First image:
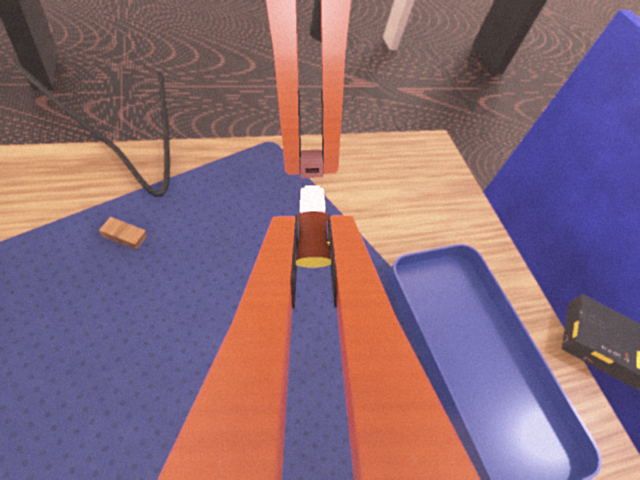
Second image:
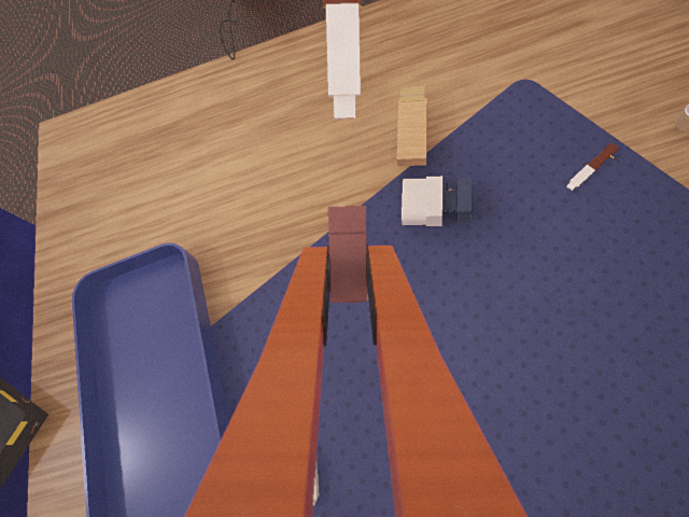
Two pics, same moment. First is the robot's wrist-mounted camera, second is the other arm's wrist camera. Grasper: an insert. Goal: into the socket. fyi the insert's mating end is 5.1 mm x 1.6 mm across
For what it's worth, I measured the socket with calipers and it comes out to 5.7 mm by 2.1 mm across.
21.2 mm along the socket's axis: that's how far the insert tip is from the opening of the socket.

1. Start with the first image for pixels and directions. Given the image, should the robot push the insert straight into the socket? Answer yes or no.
Yes. It's lined up and straight, so guide it straight in.
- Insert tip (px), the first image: x=312, y=188
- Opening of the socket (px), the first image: x=311, y=170
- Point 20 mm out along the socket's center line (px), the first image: x=312, y=187
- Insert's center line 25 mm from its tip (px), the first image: x=312, y=215
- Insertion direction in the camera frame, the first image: [-0.02, -0.44, 0.90]
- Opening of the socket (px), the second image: x=346, y=206
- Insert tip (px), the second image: x=344, y=118
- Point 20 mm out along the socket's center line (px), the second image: x=344, y=123
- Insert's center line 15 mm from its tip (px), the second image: x=343, y=53
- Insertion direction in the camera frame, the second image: [0.02, 0.99, 0.14]
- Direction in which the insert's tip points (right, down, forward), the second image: [0.02, 0.99, 0.14]
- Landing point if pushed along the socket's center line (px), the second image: x=346, y=206
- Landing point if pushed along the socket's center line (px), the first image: x=311, y=170
